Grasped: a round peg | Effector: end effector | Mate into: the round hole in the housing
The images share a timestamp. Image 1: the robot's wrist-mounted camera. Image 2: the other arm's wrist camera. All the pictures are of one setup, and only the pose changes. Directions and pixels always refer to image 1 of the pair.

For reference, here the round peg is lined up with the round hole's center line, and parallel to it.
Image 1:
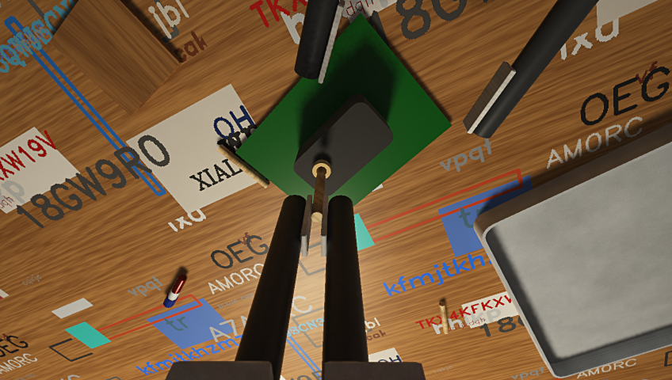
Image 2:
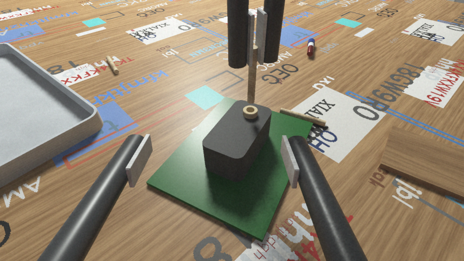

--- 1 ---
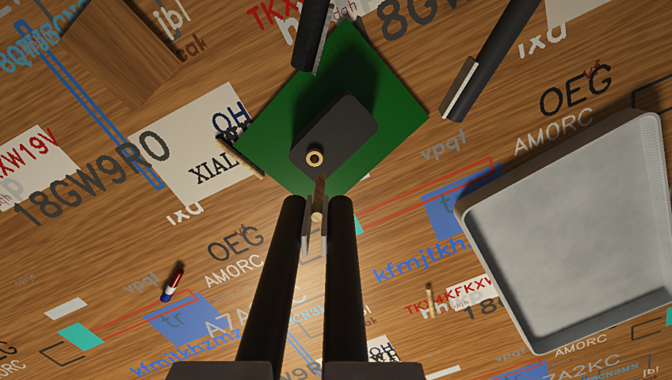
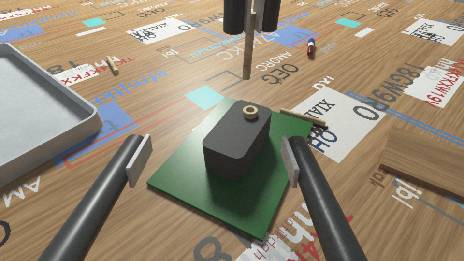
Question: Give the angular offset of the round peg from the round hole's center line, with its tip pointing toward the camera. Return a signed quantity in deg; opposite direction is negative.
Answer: 2
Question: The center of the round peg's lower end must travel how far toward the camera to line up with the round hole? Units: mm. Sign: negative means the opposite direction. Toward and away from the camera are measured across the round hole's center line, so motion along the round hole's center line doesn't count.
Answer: 0.8
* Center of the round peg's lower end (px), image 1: (321, 176)
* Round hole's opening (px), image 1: (314, 158)

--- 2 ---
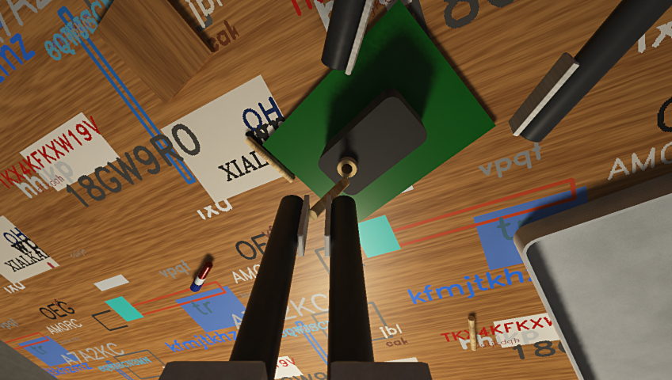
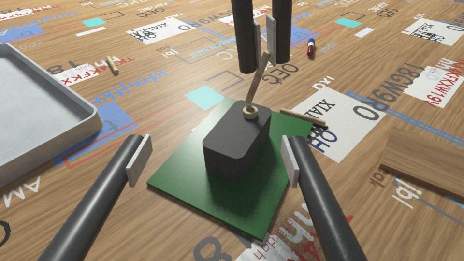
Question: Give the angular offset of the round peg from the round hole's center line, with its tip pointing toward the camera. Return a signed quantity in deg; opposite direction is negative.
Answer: -1
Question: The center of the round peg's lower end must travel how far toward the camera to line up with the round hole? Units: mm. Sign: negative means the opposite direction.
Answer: 7.0
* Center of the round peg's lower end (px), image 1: (345, 181)
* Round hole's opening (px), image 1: (346, 168)
